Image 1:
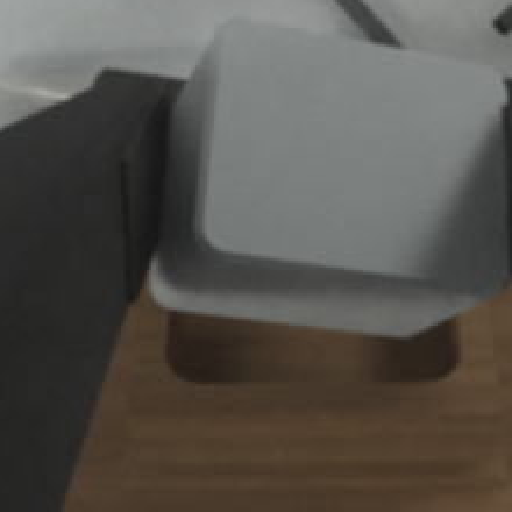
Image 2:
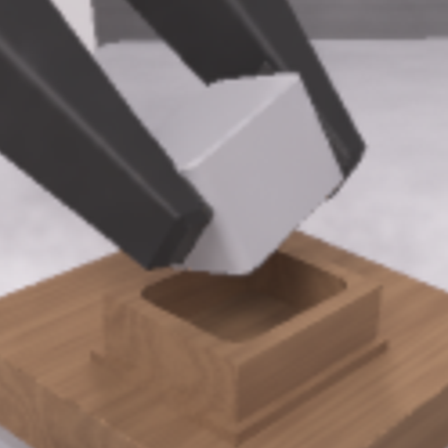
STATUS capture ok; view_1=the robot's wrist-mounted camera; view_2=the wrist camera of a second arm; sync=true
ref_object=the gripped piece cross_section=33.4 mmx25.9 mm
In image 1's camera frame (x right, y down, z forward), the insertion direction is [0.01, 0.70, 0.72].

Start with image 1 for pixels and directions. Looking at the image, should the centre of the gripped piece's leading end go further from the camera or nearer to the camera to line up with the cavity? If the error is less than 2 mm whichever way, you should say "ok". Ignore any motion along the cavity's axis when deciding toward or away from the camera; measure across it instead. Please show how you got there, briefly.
Image 1: leading end at (295, 216), cavity at (313, 278)
Image 2: leading end at (255, 223), cavity at (246, 288)
Let g be the gap along the axis, d the offset away from image 1's camera, and s the offset to the right in image 1
s ≈ -2.1 mm
In image 1 it looks 7.3 mm out along the axis: 0.53 g + 0.84 d + 0.01 s = 7.3
In image 2 it looks 13.1 mm out along the axis: 0.88 g - 0.3 d - 0.37 s = 13.1
Solving: g = 14.0 mm, d = -0.1 mm
Final answer: ok
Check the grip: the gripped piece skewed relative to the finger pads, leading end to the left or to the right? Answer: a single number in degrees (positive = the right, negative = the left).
-19
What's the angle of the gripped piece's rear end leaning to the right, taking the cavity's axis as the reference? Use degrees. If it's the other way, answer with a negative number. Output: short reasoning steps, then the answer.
Leading end at (295, 216)
20 mm back along its center line: (352, 164)
If it were straight, that would be at (290, 107)
The difference has a component of 59.3 px to the right
At about 9.41 px/mm, that's 59.3 / 9.41 = 6.3 mm
Its rear end leans asin(6.3 / 20) = 18° that way, so its leading end points to the left
Final answer: 18
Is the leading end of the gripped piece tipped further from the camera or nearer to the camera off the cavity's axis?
further
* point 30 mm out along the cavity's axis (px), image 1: (310, 130)
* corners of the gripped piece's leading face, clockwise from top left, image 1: (176, 101), (418, 143), (416, 334), (152, 301)
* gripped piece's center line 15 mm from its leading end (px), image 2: (223, 159)
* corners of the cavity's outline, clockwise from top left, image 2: (130, 293), (254, 239), (356, 284), (237, 348)
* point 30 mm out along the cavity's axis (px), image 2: (252, 150)
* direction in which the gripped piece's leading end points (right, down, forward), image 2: [0.38, 0.78, 0.49]
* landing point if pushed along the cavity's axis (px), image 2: (252, 284)
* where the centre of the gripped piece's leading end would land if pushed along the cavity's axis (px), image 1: (297, 280)
